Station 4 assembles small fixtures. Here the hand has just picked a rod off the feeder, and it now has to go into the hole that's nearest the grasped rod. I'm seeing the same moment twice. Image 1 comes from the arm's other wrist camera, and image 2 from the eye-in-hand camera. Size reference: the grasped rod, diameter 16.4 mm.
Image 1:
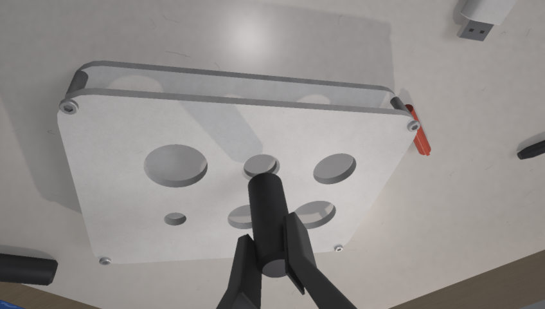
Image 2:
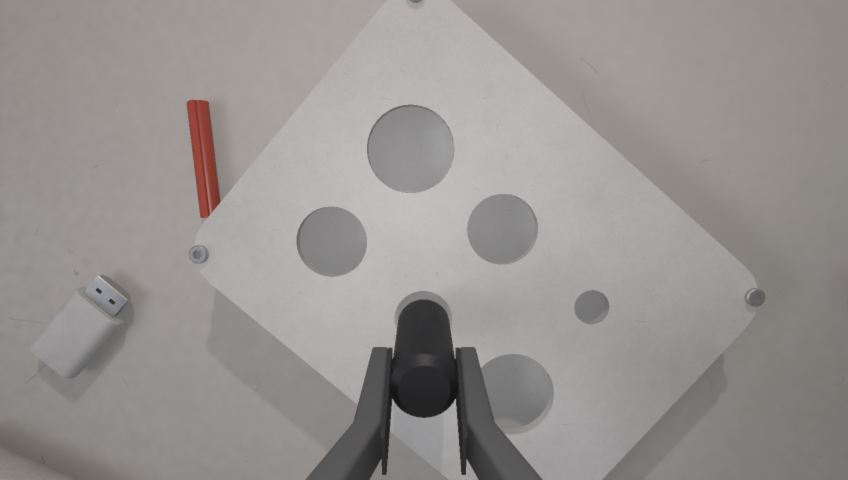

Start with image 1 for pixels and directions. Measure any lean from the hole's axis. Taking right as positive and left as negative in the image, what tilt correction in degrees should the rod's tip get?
-2.1°

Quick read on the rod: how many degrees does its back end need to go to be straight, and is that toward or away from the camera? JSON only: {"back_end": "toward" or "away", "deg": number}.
{"back_end": "away", "deg": 4.7}

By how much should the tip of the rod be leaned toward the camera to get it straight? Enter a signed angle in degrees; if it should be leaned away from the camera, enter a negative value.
4.7°

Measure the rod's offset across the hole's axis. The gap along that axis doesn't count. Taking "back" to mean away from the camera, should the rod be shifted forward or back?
forward

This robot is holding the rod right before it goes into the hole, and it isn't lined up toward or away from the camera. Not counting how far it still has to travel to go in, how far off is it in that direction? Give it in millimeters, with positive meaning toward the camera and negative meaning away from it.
-1 mm
